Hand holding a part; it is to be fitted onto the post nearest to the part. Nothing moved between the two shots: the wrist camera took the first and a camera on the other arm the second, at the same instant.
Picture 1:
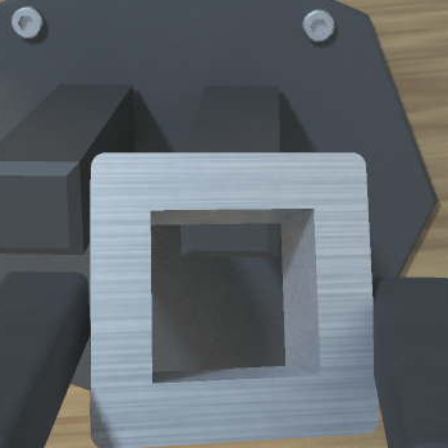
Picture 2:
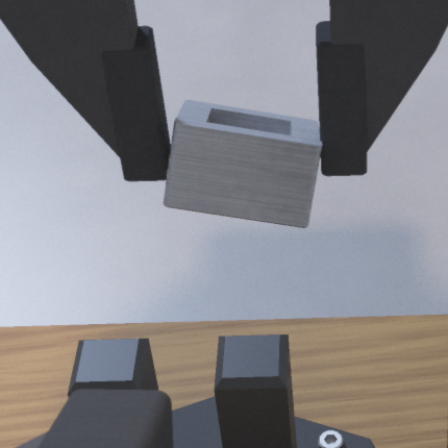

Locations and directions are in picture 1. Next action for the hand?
Tilt the part's tail end 7.7° left and 27.7° away from the camera, pivoting on its leading end. Move the part 5 mm away from the camera. Then slide it straight on.
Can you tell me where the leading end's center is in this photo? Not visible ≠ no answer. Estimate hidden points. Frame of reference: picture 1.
[213, 295]
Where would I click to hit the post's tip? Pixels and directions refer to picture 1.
[229, 215]
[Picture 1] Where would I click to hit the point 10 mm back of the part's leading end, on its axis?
[228, 294]
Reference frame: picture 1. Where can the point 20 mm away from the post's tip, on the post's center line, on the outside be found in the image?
[220, 274]
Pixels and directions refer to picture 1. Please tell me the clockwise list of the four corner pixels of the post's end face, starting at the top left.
[190, 177], [268, 178], [267, 251], [191, 250]
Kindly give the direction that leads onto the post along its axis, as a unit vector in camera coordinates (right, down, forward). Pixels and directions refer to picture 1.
[0.02, -0.28, 0.96]
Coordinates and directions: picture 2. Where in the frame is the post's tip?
[251, 355]
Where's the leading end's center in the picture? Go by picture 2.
[238, 200]
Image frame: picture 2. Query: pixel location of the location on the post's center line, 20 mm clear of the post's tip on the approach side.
[243, 282]
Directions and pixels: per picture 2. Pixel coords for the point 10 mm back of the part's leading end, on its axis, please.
[246, 145]
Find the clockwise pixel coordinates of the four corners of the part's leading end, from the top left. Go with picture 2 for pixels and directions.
[175, 174], [305, 194], [308, 229], [162, 207]
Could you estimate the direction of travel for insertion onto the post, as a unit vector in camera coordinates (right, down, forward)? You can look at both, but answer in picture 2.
[0.02, 0.75, 0.67]
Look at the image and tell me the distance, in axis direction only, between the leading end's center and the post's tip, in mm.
36 mm
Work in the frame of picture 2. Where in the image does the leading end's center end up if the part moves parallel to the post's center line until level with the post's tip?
[253, 338]
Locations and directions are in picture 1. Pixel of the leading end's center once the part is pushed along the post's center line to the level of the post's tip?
[230, 183]
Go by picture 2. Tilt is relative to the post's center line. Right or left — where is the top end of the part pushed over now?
It is pushed over to the right.
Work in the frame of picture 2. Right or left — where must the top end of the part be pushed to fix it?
It must be pushed to the left.
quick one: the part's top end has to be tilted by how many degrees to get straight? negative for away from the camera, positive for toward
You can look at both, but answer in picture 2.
+25.1°
